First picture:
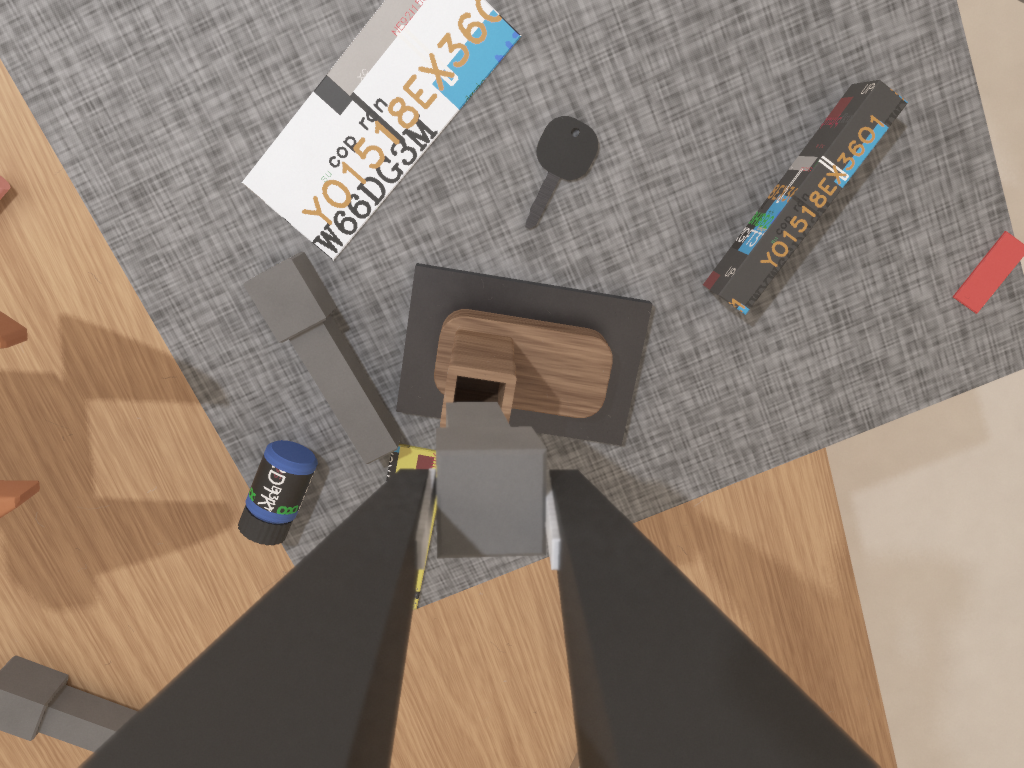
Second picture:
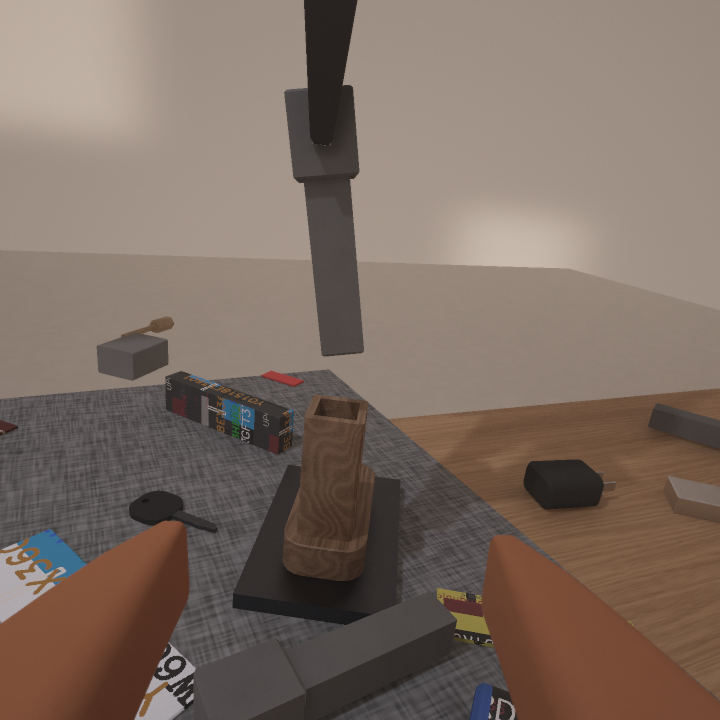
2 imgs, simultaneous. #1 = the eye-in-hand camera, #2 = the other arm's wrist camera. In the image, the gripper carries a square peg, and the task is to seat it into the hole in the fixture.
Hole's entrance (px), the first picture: [477, 402]
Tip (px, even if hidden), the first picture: [471, 426]
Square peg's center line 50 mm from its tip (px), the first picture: [479, 456]
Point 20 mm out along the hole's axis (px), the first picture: [476, 419]
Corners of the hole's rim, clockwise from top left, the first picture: [457, 375], [505, 383], [498, 428], [450, 421]
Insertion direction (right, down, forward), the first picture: [-0.02, -0.29, 0.96]
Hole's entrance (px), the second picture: [337, 408]
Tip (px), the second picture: [342, 350]
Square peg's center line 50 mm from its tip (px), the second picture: [331, 232]
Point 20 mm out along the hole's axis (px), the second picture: [341, 367]
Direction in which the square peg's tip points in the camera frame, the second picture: [0.08, 0.96, 0.27]
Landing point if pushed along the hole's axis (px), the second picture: [337, 410]
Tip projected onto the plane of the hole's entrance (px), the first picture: [473, 401]
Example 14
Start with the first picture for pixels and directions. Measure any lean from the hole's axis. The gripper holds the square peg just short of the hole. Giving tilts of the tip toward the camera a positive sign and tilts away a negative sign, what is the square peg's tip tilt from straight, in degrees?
-10.2°
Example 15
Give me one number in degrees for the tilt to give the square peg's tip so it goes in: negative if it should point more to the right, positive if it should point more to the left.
-3.5°
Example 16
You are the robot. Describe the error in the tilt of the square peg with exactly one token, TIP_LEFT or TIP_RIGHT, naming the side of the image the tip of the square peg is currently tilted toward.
TIP_LEFT
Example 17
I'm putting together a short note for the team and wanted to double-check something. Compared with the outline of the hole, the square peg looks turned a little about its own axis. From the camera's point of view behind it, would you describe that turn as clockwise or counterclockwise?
Counterclockwise
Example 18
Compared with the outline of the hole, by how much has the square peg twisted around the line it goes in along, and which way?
Anticlockwise, 8.7°.
